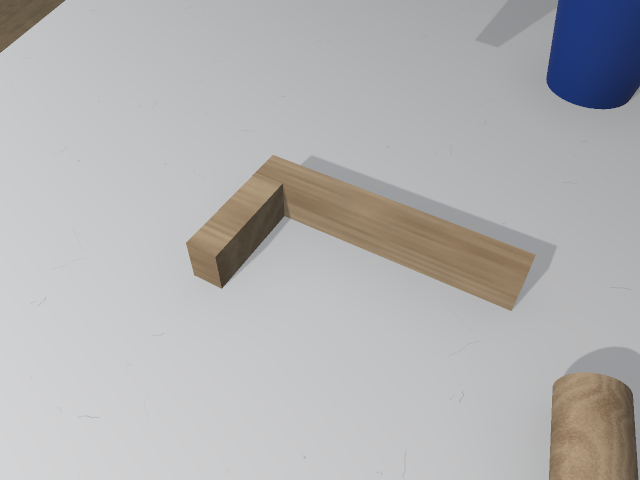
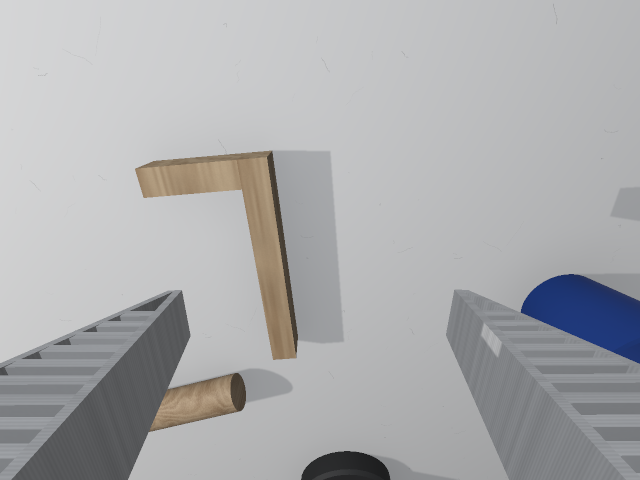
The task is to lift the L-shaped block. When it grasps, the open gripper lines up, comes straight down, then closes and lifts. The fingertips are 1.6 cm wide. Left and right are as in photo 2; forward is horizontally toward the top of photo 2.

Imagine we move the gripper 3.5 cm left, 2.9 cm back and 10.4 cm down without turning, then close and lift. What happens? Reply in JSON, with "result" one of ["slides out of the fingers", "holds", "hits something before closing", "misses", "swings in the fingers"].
{"result": "misses"}

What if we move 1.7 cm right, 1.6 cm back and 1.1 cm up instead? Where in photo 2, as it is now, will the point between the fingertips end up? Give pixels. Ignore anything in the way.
(378, 384)

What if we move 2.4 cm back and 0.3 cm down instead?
(318, 368)

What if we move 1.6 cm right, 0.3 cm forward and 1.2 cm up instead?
(383, 331)

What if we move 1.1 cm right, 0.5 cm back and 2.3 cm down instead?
(349, 286)
